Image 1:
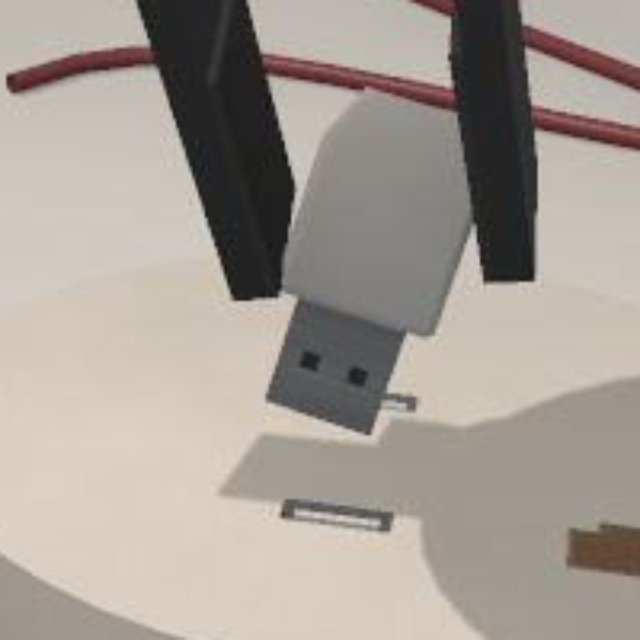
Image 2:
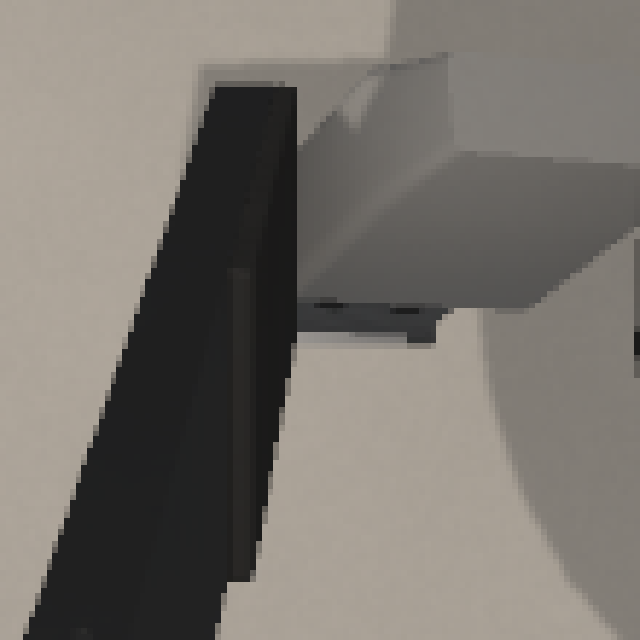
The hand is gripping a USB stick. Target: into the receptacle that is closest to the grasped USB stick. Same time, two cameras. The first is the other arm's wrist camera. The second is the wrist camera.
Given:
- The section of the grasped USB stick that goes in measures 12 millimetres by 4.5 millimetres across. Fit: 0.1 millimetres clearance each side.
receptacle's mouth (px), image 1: (336, 515)
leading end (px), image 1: (318, 415)
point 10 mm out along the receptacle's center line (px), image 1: (343, 435)
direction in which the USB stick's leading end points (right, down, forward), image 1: [-0.28, 0.93, 0.25]
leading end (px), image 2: (337, 301)
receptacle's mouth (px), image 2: (353, 311)
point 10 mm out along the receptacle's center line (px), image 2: (375, 306)
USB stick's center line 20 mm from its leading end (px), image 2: (450, 198)
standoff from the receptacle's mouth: 12 mm
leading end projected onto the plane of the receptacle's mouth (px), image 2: (312, 308)
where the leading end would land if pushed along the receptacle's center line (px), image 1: (310, 511)
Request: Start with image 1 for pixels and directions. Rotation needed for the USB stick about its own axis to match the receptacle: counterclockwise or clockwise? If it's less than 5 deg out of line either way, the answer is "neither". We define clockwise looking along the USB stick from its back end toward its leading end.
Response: neither
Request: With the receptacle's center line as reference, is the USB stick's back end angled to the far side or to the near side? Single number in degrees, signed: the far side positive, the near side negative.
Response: 15
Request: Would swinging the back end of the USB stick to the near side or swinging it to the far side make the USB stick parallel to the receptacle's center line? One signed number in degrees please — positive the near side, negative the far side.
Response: 15
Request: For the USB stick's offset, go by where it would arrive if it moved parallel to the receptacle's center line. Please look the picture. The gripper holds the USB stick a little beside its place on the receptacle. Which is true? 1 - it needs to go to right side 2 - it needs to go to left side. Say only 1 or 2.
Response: 1
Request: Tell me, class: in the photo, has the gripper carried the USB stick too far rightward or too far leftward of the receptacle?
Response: It has carried it too far leftward.
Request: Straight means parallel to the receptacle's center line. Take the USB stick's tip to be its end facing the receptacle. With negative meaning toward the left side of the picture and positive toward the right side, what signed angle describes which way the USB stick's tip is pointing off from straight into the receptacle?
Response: -14°
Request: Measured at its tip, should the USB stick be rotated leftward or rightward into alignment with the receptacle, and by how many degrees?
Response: Rightward, 14°
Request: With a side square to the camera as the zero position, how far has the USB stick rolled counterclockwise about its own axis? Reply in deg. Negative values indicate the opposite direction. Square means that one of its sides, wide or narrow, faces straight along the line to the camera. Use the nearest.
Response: -1
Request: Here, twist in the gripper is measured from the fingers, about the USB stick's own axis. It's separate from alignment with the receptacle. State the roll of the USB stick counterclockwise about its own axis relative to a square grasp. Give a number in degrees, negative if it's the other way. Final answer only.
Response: 7
